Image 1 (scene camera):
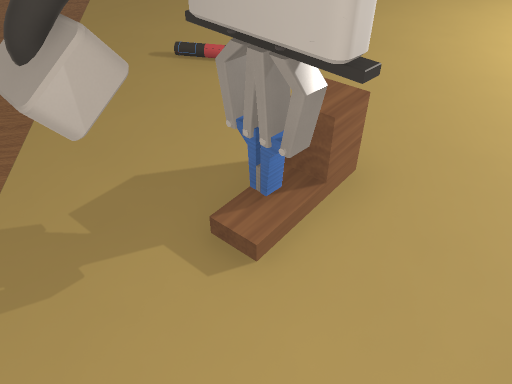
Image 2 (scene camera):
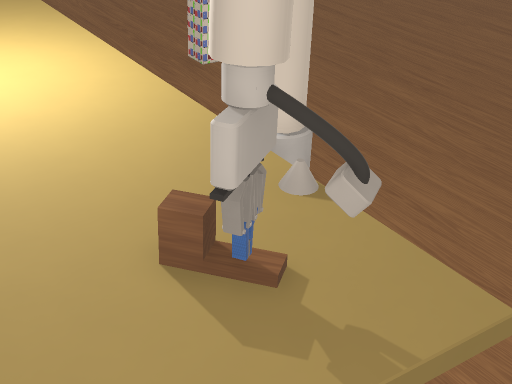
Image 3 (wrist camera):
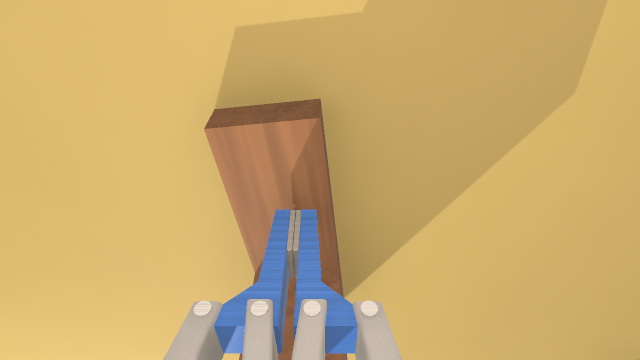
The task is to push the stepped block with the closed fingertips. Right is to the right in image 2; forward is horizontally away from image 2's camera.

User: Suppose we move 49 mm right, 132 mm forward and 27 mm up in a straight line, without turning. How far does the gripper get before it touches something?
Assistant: All the way
